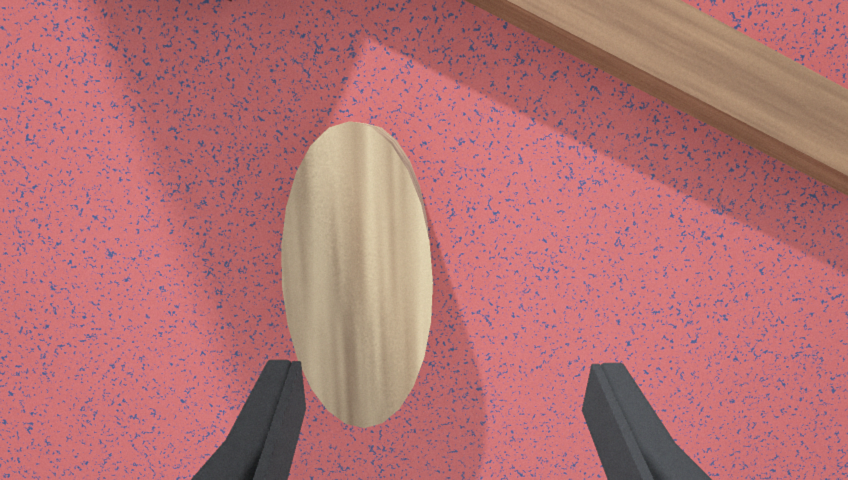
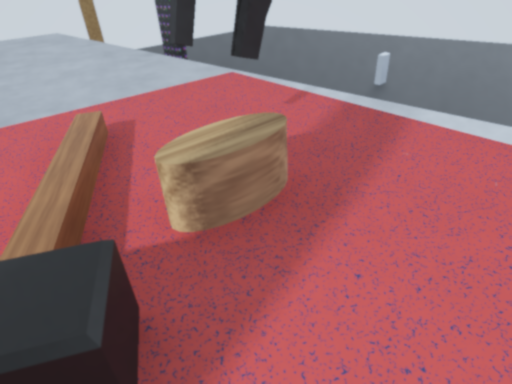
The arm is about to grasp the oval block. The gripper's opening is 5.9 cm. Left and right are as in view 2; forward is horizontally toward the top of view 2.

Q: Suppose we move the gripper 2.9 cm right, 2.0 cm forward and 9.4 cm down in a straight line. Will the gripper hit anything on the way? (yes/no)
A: yes
